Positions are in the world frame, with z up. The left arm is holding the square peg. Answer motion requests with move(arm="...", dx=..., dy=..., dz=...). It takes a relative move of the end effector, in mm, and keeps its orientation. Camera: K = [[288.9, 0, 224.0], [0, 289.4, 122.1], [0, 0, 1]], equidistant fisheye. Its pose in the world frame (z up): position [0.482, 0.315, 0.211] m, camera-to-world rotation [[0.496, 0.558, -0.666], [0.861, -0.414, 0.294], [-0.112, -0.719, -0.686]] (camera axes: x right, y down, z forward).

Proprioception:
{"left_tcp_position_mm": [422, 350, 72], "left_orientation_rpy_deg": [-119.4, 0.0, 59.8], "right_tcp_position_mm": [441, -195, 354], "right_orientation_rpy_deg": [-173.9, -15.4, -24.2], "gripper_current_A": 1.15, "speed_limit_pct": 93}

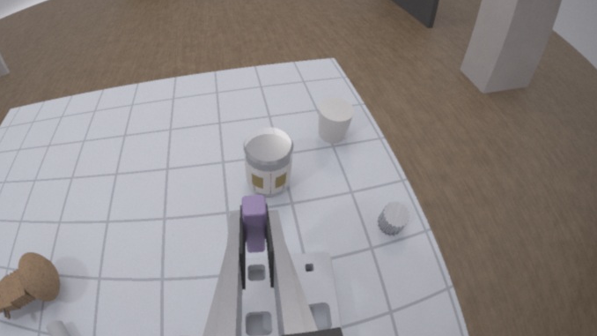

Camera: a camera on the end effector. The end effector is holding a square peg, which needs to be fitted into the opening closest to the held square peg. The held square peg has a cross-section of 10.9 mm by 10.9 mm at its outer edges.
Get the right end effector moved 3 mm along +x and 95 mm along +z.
move(arm="right", dx=3, dy=0, dz=95)

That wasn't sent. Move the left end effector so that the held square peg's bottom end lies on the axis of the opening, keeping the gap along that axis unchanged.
move(arm="left", dx=8, dy=-5, dz=0)
